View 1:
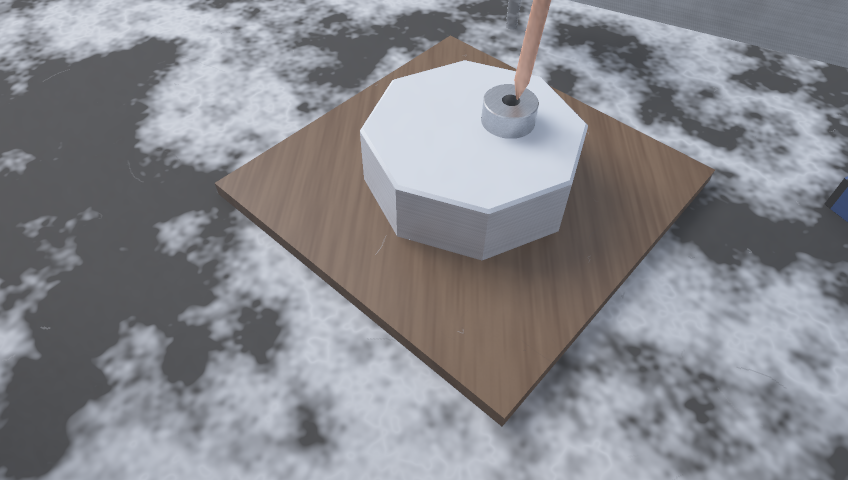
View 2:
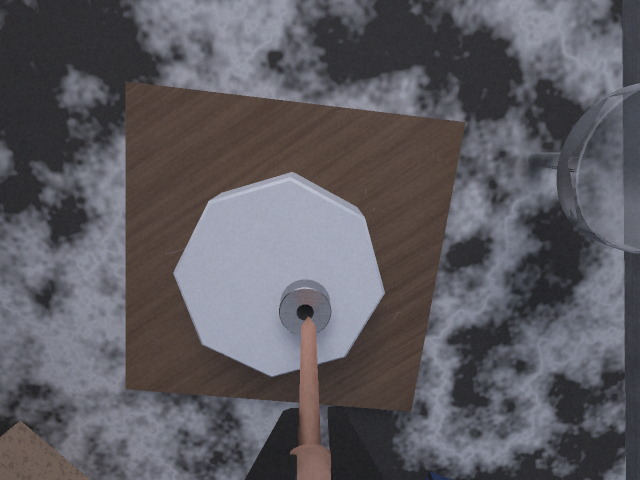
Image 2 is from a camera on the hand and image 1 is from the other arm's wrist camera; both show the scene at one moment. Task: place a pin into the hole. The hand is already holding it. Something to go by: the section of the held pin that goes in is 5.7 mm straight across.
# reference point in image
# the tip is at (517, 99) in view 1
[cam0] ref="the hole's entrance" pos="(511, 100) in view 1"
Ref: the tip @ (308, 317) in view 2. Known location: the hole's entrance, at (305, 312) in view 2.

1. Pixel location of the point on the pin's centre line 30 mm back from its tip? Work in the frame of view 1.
(534, 29)
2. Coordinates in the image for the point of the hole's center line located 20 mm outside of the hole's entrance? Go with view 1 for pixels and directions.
(518, 54)
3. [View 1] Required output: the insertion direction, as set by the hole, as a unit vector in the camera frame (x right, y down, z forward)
[-0.02, 0.64, 0.77]
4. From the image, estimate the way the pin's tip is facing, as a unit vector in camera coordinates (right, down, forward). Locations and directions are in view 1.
[-0.08, 0.60, 0.80]
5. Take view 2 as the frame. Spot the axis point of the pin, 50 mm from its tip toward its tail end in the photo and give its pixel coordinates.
(309, 404)
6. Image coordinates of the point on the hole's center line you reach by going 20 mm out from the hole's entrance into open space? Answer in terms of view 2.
(304, 335)
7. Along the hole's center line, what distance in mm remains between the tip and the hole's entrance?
1 mm
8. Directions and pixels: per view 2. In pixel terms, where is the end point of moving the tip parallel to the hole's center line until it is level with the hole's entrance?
(308, 316)
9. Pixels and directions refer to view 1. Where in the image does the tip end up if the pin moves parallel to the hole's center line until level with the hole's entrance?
(517, 100)
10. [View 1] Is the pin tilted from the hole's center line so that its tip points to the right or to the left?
Left
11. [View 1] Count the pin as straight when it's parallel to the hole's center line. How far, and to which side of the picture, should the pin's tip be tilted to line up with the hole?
4° to the right
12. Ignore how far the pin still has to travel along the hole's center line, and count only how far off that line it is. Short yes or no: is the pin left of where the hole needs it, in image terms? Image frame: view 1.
No
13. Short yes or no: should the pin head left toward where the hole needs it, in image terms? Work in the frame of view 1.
Yes
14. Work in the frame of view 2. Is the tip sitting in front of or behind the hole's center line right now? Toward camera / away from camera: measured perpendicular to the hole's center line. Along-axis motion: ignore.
Behind
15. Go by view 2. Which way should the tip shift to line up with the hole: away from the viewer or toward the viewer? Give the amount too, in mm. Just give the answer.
Toward, 2 mm
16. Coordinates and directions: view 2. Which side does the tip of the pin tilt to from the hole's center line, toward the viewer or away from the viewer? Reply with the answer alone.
Toward
